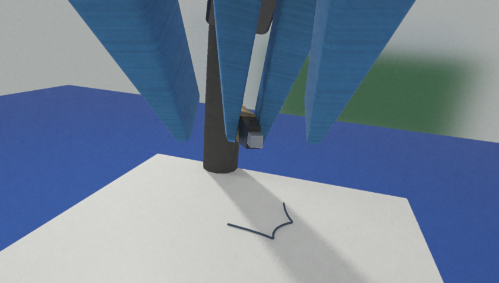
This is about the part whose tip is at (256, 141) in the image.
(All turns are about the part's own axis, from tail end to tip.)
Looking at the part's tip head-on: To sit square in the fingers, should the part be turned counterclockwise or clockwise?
clockwise
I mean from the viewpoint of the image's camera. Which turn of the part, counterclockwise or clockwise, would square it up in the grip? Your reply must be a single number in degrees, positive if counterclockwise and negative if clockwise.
-8
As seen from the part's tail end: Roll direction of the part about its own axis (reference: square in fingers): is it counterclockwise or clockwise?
clockwise
